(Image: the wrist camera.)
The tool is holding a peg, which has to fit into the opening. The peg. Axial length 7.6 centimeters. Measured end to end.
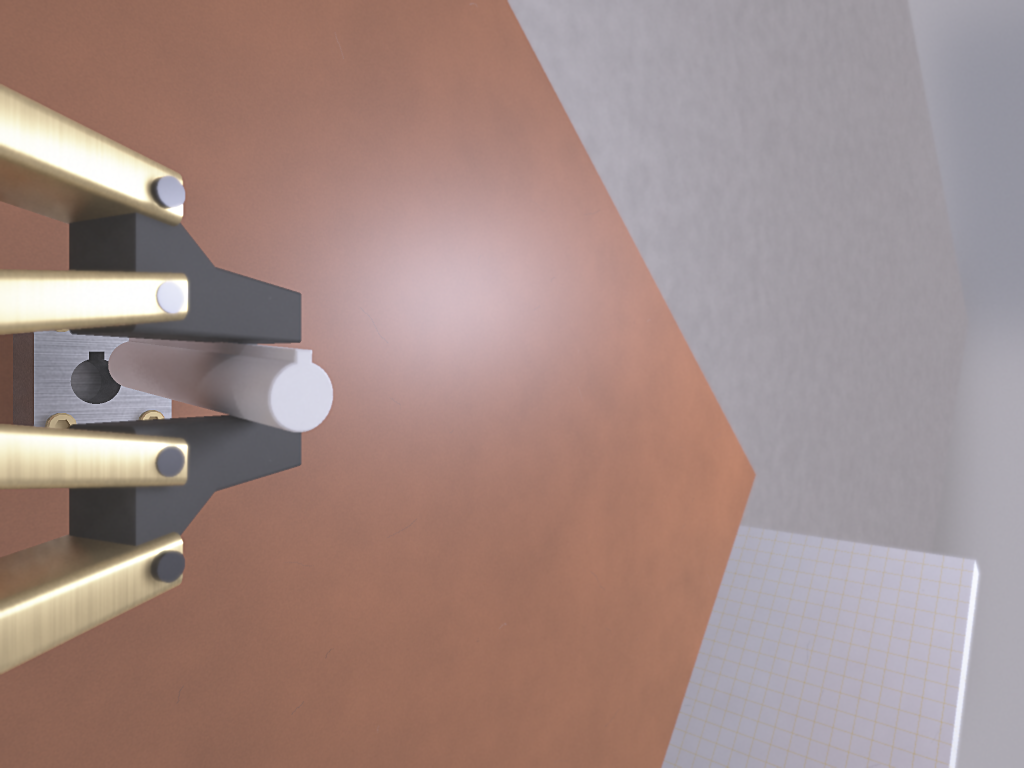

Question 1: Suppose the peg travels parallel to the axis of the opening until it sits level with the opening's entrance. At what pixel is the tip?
(96, 366)
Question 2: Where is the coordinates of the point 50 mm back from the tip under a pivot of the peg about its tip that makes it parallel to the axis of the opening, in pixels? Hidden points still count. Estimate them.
(237, 360)
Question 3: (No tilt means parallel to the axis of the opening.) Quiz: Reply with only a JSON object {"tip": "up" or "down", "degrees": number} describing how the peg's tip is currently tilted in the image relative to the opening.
{"tip": "up", "degrees": 5}
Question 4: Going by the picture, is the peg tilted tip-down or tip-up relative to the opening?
tip-up
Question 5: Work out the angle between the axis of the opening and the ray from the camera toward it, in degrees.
17 deg
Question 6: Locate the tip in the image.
(134, 364)
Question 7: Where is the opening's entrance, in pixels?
(96, 381)
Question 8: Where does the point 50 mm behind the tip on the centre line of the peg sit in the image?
(228, 382)
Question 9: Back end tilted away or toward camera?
toward
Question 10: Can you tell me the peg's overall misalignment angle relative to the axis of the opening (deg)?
5 deg
